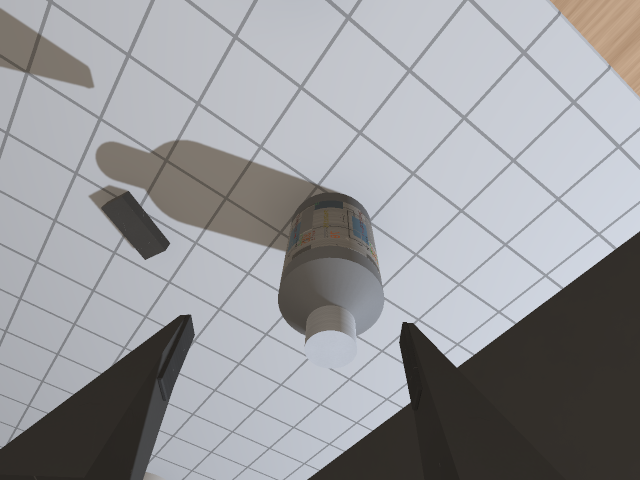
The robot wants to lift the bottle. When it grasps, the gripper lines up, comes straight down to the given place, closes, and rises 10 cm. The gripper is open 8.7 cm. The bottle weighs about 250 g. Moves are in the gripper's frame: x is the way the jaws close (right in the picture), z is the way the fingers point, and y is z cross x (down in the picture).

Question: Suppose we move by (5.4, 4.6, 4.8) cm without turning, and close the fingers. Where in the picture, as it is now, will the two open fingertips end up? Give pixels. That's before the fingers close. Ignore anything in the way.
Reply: (321, 330) and (471, 335)

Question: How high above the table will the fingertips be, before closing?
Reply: 11.1 cm

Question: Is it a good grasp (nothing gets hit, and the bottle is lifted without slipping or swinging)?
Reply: No

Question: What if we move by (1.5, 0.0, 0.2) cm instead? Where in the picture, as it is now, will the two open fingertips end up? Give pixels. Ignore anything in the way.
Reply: (229, 322) and (434, 329)

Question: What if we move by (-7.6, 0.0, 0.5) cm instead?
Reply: (20, 310) and (221, 317)

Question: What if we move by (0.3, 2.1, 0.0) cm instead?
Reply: (206, 360) and (400, 367)

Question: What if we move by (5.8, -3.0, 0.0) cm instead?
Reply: (335, 270) and (565, 277)
